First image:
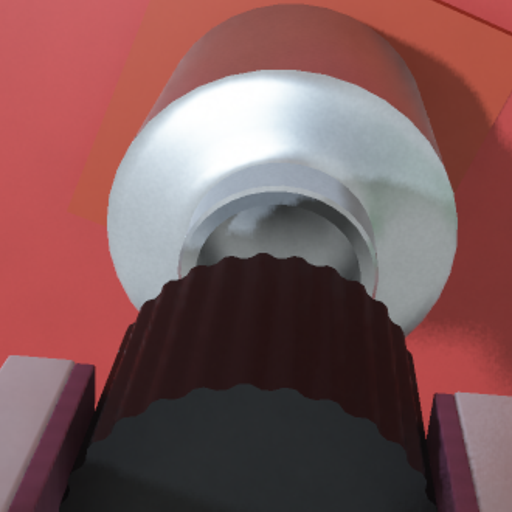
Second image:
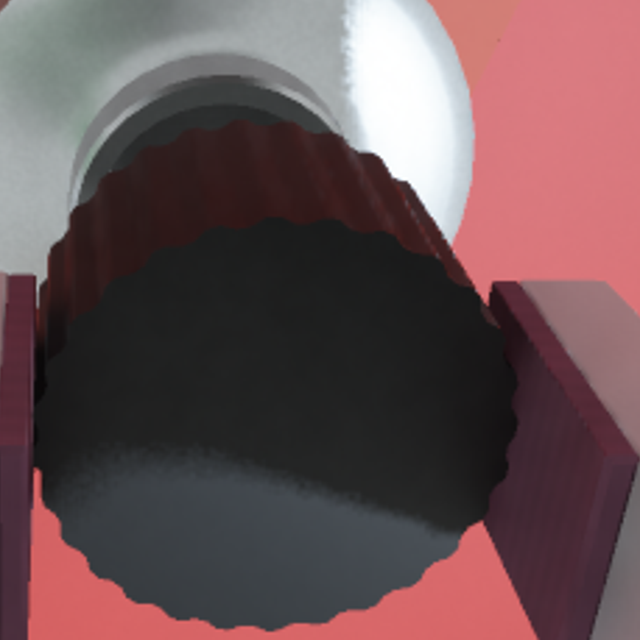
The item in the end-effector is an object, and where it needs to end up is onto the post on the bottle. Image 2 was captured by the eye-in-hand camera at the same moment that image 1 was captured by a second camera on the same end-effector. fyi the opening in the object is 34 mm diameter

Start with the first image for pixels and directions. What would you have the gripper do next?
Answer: It's lined up and straight, so slide it straight on.
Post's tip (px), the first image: (277, 278)
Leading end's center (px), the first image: (266, 384)
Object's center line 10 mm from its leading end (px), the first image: (259, 443)
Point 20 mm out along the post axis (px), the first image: (269, 361)
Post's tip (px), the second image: (216, 222)
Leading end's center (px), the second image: (241, 319)
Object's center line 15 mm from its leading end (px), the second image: (260, 393)
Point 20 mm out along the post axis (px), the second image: (235, 297)
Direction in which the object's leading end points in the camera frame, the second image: [0.02, -0.52, 0.86]
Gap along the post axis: 25 mm
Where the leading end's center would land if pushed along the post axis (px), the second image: (217, 224)
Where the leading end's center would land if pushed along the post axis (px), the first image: (277, 277)
